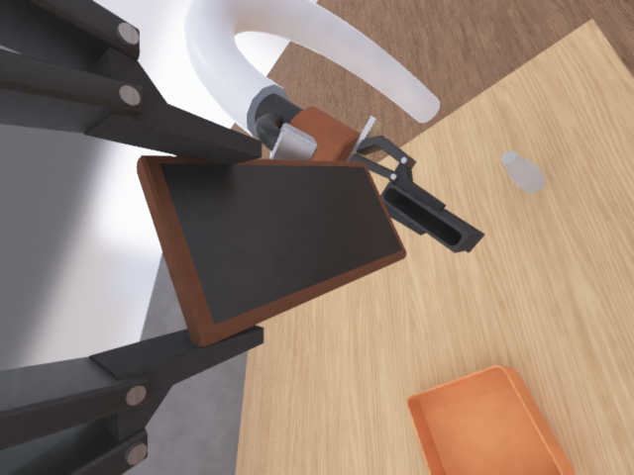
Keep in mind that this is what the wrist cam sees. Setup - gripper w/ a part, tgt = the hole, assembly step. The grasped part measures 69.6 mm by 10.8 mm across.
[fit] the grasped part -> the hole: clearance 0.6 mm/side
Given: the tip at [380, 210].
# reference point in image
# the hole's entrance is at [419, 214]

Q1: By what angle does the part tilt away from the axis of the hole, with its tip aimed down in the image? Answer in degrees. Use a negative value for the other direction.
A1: -10
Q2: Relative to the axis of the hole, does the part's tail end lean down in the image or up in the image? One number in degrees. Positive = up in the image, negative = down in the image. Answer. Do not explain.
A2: -10
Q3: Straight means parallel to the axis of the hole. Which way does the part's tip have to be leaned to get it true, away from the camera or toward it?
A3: Away
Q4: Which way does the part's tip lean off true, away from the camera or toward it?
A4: Toward
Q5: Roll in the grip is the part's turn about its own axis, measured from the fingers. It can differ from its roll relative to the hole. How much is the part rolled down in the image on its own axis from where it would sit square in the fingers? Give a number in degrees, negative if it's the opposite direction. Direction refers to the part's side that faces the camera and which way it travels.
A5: -22
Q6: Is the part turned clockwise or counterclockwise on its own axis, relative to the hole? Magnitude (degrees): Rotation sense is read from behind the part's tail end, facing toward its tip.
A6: Clockwise, 30°
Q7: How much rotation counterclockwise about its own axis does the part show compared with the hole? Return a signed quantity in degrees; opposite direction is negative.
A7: -30
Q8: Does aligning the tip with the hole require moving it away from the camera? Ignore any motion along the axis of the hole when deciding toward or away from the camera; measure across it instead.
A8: No
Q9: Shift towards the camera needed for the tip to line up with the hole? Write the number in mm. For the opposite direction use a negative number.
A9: 8
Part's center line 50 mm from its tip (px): [330, 219]
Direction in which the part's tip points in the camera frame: [0.69, -0.17, 0.70]
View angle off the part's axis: 32°
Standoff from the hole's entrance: 55 mm
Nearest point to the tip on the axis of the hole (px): [391, 210]
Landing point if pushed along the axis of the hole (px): [409, 214]
